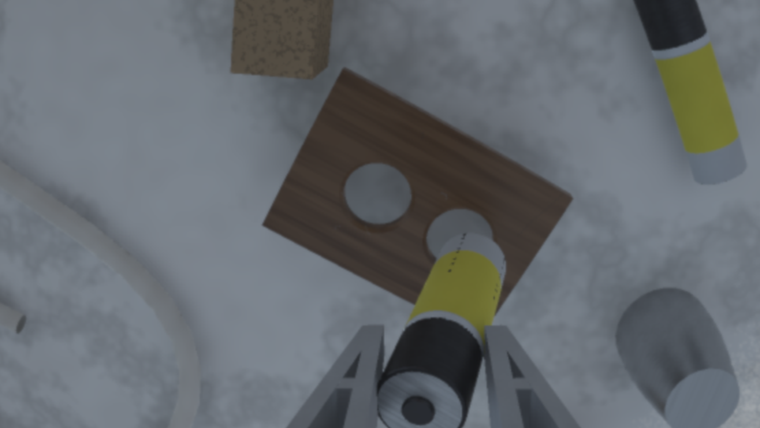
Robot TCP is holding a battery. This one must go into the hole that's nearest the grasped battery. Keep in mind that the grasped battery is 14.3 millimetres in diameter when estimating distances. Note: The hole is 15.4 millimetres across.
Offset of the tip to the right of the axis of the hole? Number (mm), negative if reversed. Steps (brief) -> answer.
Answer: Tip at (472, 263), hole at (460, 242)
Gap along the axis ≈ 14.4 mm
Pushed straight in, it lands at (469, 239)
Its miss has a component of 9.4 px to the right
Scale that way ≈ 4.37 px/mm
Offset = 9.4 / 4.37 = 2.2 mm
Answer: 2.2
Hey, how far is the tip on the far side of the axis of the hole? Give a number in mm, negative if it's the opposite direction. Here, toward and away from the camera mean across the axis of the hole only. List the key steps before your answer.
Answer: Tip at (472, 263), hole at (460, 242)
Gap along the axis ≈ 14.4 mm
Pushed straight in, it lands at (469, 239)
Its miss has a component of 1.9 px nearer to the camera
Scale that way ≈ 4.08 px/mm
Offset = 1.9 / 4.08 = 0.5 mm
Answer: -0.5
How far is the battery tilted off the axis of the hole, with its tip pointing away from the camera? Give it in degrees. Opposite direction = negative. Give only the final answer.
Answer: -1
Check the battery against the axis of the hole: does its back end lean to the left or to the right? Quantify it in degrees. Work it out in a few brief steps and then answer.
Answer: Tip at (472, 263)
50 mm back along its center line: (419, 408)
If it were straight, that would be at (488, 399)
The difference has a component of 70.6 px to the left
At about 6.86 px/mm, that's 70.6 / 6.86 = 10.3 mm
Its back end leans asin(10.3 / 50) = 12° that way, so its tip points to the right
Answer: left, 12°
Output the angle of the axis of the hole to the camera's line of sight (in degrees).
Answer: 21°
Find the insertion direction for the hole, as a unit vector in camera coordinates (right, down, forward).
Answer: [0.05, -0.36, 0.93]
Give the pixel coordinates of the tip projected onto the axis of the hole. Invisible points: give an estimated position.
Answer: (462, 267)
